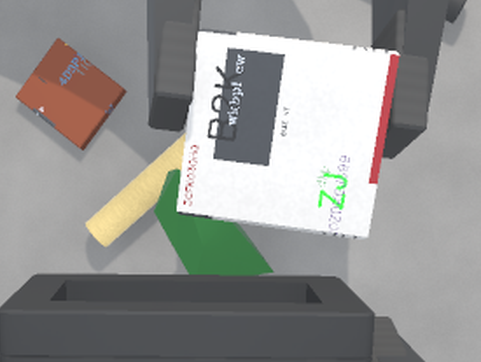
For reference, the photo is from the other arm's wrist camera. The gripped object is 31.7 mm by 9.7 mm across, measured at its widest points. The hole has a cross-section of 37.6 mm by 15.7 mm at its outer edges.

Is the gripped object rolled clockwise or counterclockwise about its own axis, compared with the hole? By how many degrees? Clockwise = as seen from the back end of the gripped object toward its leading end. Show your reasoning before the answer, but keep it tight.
Across its leading end, its midline runs from [182, 212] to [361, 237]
Matched to the hole, that would run from [182, 213] to [359, 236]
So it's rolled about 6° clockwise
Answer: clockwise, 6°
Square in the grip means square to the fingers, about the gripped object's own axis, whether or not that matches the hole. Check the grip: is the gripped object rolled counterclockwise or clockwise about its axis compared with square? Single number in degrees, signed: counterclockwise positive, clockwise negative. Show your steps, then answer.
Across its leading end, its midline runs from [182, 212] to [361, 237]
Square in the fingers, that would run from [182, 214] to [357, 235]
So it's rolled about 11° clockwise
Answer: -11
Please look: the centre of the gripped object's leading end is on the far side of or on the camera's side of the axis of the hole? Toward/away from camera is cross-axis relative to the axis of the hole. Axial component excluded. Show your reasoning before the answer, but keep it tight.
Leading end at [271, 225], hole at [186, 290]
Gap along the axis ≈ 7.3 mm
Pushed straight in, it lands at [269, 267]
Its miss has a component of 24.8 px away from the camera
Scale that way ≈ 1.12 px/mm
Offset = 24.8 / 1.12 = 22.1 mm
Answer: far side
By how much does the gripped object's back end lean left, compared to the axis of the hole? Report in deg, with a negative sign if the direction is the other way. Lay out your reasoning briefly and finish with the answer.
Leading end at [271, 225]
20 mm back along its center line: [288, 104]
If it were straight, that would be at [275, 103]
The difference has a component of 14.0 px right
At about 6.09 px/mm, that's 14.0 / 6.09 = 2.3 mm
Its back end leans asin(2.3 / 20) = 7° that way, so its leading end points left
Answer: -7
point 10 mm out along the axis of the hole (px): [186, 222]
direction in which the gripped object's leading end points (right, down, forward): [-0.13, 0.97, 0.21]
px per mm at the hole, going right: 6.8
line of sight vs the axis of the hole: 79°
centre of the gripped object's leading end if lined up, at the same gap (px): [186, 241]
